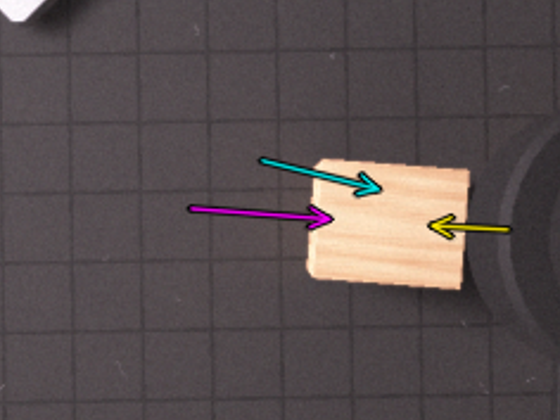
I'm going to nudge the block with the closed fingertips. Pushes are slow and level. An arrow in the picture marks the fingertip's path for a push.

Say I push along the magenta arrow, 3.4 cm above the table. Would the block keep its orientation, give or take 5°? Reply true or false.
true

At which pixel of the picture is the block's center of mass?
(381, 223)
